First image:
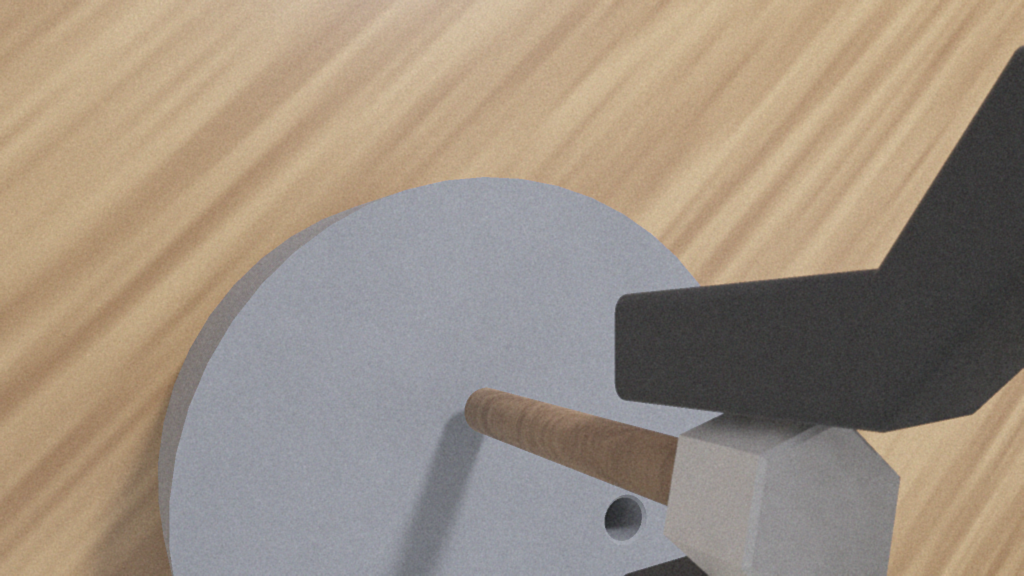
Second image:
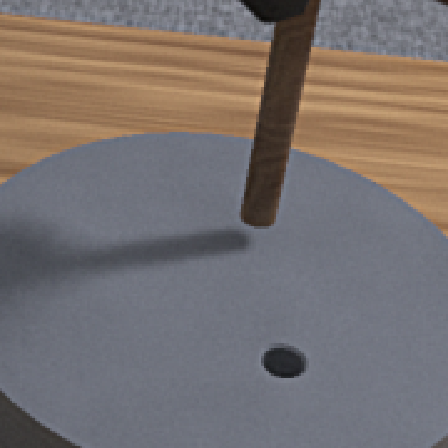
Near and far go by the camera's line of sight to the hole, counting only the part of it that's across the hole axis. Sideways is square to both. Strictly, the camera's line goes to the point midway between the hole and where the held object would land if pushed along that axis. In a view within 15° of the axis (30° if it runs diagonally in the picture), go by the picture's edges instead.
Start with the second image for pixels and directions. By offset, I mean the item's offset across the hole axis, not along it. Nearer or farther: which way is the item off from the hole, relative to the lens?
Farther
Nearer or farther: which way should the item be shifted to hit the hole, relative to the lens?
Nearer
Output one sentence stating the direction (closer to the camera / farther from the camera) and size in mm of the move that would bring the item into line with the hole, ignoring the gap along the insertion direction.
Move it 32.7 mm closer to the camera.
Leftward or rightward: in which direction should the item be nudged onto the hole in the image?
Rightward
